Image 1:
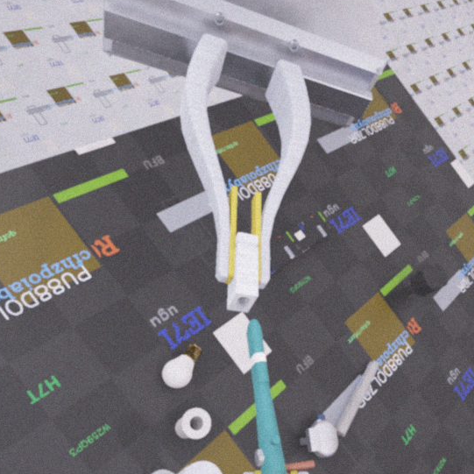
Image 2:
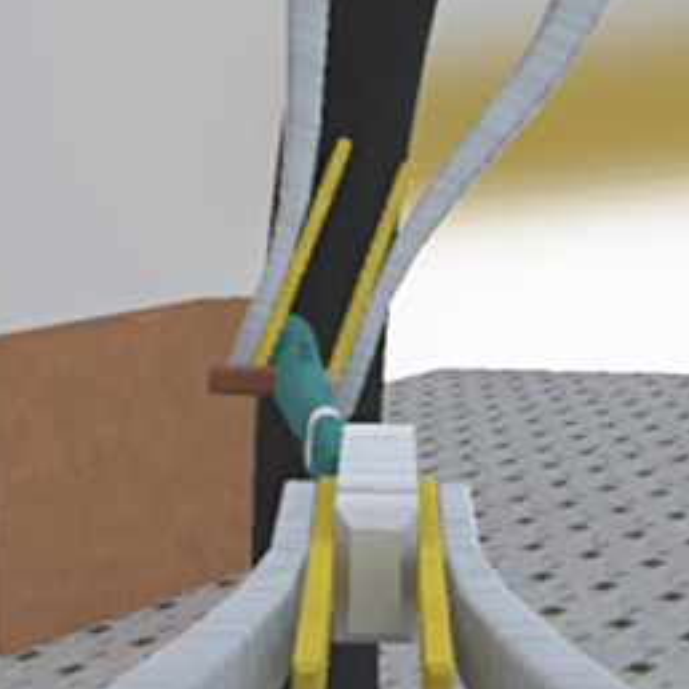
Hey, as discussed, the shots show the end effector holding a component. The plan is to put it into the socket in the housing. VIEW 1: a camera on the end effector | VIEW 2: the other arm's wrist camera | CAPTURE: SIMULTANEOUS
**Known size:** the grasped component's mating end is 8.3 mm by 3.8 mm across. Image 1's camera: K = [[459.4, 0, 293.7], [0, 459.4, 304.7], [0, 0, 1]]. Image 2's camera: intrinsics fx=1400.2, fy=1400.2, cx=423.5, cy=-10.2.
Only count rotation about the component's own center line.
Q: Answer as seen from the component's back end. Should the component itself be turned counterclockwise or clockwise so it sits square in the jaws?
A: Counterclockwise

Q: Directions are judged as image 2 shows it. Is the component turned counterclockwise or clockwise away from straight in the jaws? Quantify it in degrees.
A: 17 deg counterclockwise

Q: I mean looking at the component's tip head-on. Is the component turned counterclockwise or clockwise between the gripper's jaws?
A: Counterclockwise

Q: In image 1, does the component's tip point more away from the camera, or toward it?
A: Away
